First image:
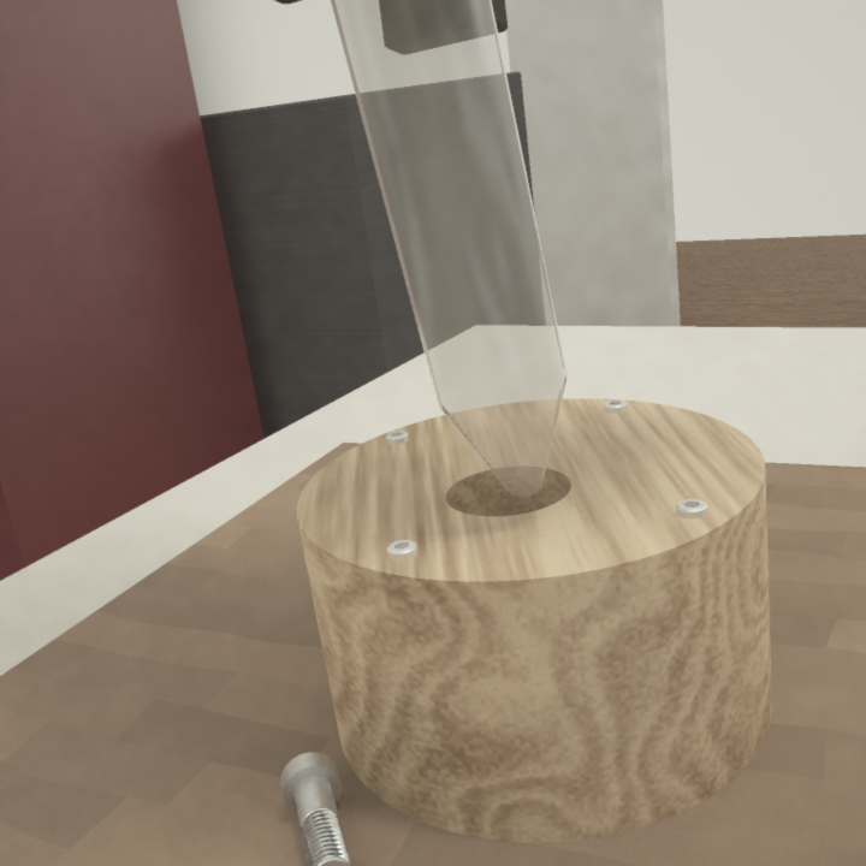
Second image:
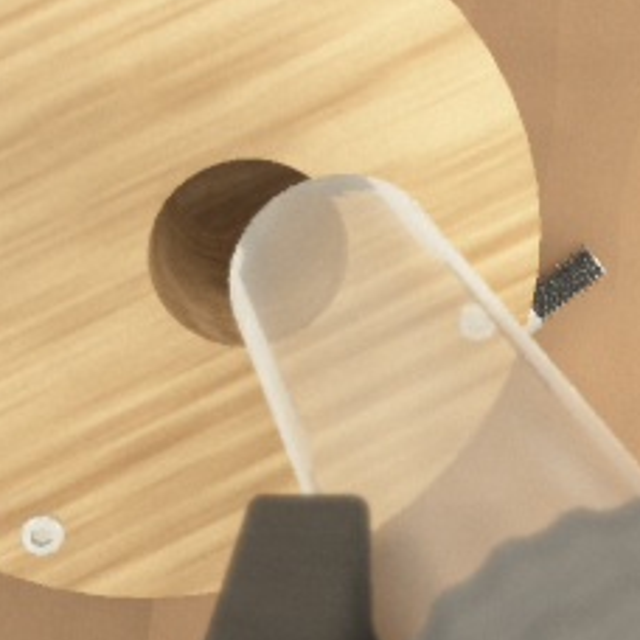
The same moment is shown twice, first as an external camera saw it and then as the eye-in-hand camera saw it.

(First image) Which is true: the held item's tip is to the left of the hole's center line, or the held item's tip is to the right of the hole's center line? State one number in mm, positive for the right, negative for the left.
3.8

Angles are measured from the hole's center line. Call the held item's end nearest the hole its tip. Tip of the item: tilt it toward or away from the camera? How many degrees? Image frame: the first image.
Toward, 6.7°

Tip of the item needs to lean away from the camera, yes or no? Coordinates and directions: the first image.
No

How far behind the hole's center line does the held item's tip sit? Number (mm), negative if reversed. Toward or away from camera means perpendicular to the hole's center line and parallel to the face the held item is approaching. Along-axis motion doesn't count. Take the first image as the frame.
-8.7

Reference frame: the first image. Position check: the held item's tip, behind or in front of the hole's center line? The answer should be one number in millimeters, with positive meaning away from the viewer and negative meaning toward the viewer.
-8.7

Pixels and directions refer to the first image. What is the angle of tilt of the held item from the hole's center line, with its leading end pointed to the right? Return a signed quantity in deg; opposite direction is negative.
6.1
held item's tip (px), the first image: (525, 488)
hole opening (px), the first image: (507, 490)
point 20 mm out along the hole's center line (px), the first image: (497, 402)
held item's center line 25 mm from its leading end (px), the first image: (500, 380)
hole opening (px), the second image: (249, 254)
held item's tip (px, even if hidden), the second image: (300, 213)
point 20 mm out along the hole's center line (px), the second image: (251, 302)
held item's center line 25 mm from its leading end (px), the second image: (340, 280)
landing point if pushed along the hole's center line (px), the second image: (299, 206)
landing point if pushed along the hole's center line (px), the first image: (527, 504)

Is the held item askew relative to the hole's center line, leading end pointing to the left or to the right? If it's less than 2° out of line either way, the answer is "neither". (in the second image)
left
